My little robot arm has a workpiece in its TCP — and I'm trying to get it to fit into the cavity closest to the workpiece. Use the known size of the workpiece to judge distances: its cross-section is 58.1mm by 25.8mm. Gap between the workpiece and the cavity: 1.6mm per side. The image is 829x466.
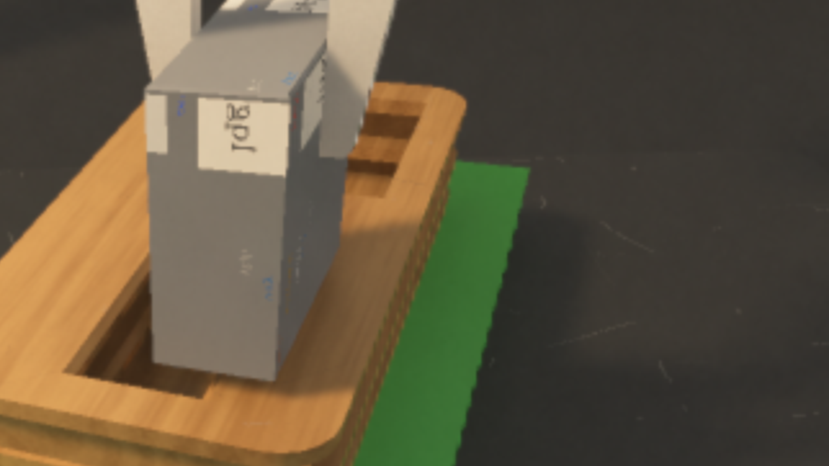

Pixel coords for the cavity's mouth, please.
(182, 308)
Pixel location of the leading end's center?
(251, 303)
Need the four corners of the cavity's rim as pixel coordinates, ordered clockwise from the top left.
(166, 238), (278, 254), (201, 393), (73, 369)
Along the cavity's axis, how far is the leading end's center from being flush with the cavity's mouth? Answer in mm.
4 mm
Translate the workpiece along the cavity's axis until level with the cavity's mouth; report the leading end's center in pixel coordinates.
(250, 318)
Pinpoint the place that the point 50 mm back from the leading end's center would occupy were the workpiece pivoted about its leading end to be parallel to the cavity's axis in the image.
(266, 75)
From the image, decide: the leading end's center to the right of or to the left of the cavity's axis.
Right
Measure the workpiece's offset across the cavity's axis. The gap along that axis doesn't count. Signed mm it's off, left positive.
-16 mm
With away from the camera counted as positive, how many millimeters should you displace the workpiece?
4 mm
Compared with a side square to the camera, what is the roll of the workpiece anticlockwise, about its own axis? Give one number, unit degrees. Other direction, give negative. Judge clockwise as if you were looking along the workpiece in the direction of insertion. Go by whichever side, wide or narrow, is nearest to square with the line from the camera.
-15
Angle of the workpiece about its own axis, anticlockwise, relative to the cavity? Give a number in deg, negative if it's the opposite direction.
0
